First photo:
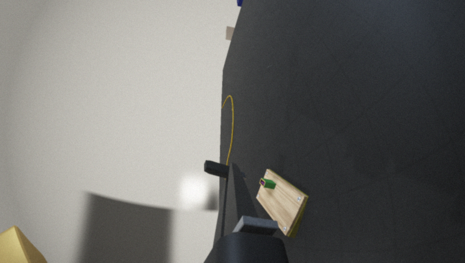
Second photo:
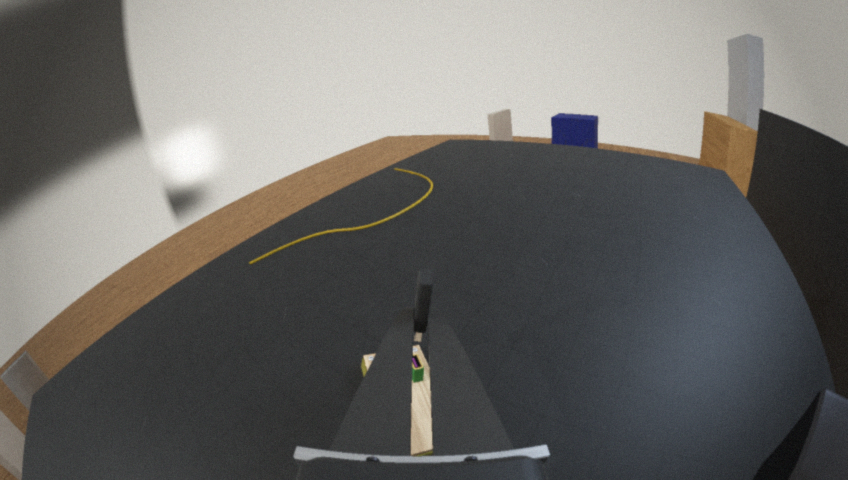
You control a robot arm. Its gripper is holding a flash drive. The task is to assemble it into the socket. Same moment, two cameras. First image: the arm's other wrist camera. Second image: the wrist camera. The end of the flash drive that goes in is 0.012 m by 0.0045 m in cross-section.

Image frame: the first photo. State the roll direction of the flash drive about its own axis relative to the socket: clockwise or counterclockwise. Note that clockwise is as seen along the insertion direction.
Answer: clockwise

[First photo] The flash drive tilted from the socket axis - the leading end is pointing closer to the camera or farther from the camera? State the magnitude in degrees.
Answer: 6 deg farther

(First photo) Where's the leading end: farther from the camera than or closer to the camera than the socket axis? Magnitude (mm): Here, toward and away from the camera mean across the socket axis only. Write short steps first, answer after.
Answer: The first photo: leading end at [244, 176], socket at [262, 182]
The second photo: leading end at [417, 335], socket at [415, 361]
Let g be the gap along the axis, d the offset away from the first photo's camera, and s the offset downward in the first photo
s ≈ -2.4 mm
In the first photo it looks 23.4 mm out along the axis: 0.89 g + 0.46 d = 23.4
In the second photo it looks 1.0 mm across the axis (right is positive): -0.57 d - 0.82 s = 1.0
Solving: g = 25.4 mm, d = 1.7 mm
So: 1.7 mm farther
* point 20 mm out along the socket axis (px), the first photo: [248, 179]
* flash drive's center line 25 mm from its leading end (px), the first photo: [226, 171]
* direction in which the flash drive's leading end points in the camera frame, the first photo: [0.89, 0.33, 0.31]
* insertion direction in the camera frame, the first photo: [0.93, 0.30, 0.22]
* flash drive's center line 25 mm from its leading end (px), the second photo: [421, 309]
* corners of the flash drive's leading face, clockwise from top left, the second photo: [414, 328], [421, 329], [421, 341], [414, 341]
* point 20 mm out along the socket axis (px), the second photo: [416, 343]
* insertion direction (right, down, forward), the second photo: [-0.03, 0.90, 0.43]
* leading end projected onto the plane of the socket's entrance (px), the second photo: [417, 358]
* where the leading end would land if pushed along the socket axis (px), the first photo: [262, 180]
